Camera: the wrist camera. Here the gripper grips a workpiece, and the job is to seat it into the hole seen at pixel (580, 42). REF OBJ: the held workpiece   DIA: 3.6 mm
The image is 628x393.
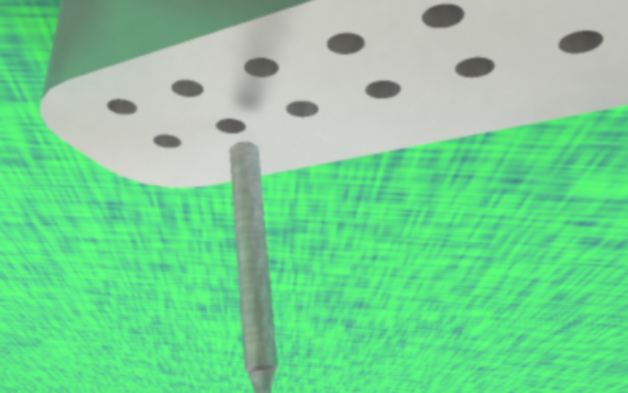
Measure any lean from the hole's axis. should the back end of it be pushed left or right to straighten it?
left
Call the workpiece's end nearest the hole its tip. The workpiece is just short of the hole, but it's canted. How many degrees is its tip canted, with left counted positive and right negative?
+7°
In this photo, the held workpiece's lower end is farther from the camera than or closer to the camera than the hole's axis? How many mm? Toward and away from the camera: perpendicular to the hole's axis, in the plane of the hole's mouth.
13.6 mm farther
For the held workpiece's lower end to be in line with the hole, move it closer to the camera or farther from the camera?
Closer
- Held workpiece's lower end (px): (243, 147)
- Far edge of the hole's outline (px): (576, 53)
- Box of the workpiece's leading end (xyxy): [229, 140, 258, 153]
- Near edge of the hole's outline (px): (584, 30)
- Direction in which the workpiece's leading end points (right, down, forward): [-0.01, -0.90, 0.44]
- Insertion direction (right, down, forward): [0.12, -0.89, 0.43]
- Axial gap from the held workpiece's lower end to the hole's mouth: 3.0 mm
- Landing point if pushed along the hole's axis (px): (245, 125)
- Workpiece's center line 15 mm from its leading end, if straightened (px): (235, 263)
